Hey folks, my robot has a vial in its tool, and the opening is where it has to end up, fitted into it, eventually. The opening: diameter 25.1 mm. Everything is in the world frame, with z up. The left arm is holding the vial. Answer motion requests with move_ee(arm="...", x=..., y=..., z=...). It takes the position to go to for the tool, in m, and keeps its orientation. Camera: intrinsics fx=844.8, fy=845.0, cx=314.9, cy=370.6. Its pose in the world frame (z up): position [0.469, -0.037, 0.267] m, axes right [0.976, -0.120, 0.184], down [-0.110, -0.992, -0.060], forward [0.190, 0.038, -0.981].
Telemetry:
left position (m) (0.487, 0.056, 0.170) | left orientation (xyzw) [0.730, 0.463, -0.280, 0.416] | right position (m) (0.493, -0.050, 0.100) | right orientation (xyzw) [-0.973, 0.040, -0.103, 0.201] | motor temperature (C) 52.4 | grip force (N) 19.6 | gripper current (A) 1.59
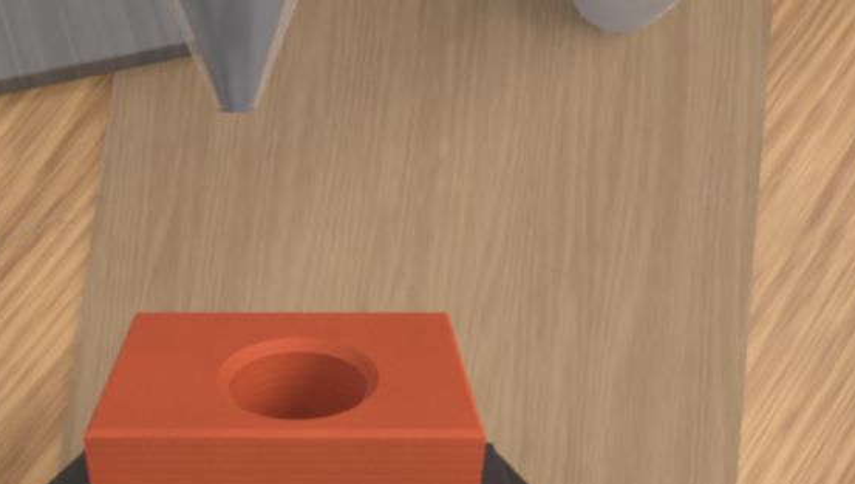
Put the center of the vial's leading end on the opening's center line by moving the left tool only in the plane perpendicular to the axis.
move_ee(arm="left", x=0.495, y=0.055, z=0.172)
